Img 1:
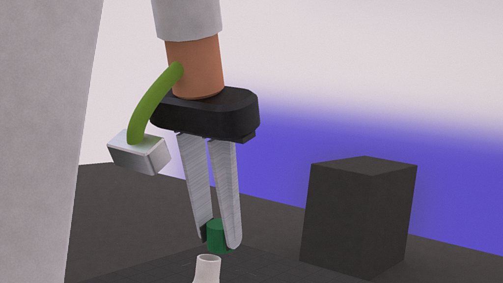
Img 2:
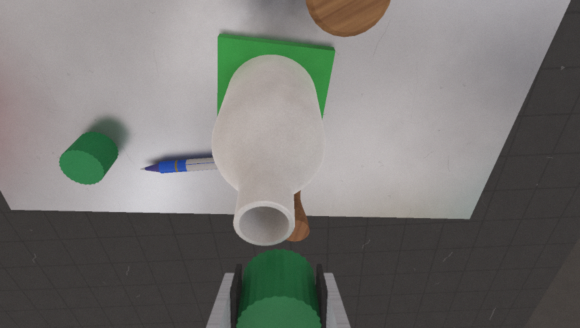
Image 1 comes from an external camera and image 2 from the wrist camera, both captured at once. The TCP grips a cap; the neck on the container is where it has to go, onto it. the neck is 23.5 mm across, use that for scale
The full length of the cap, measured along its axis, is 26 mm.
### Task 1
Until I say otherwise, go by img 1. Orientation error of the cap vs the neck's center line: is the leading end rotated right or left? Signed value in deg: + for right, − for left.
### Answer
8
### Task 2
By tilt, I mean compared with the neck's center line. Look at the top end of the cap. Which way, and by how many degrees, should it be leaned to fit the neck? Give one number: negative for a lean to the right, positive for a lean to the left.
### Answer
-8°
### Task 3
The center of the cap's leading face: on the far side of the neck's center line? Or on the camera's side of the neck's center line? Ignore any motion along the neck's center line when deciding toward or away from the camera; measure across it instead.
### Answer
far side
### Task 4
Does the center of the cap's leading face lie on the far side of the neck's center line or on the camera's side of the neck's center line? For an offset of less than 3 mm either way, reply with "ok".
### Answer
far side
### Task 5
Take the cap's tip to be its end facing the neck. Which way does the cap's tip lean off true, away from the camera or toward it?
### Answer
Away
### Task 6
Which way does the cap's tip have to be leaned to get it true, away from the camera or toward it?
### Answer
Toward
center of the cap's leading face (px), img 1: (221, 247)
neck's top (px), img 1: (209, 257)
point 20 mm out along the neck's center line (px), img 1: (211, 237)
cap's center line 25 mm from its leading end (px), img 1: (221, 224)
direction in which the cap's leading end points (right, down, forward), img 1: [0.02, 0.96, 0.27]
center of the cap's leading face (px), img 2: (278, 278)
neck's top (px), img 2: (264, 225)
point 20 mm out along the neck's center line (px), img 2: (261, 267)
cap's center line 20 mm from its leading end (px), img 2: (278, 316)
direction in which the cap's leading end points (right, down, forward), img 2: [-0.03, -0.38, 0.92]
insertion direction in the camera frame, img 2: [-0.02, -0.56, 0.82]
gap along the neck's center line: 4.3 mm
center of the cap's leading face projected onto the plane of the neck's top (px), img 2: (278, 269)
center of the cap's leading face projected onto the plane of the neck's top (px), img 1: (221, 251)
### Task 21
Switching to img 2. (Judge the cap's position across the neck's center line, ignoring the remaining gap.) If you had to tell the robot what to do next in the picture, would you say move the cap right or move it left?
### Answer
I'd say move it left.
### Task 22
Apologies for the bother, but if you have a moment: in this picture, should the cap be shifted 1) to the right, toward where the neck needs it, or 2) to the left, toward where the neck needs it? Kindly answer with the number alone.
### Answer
2
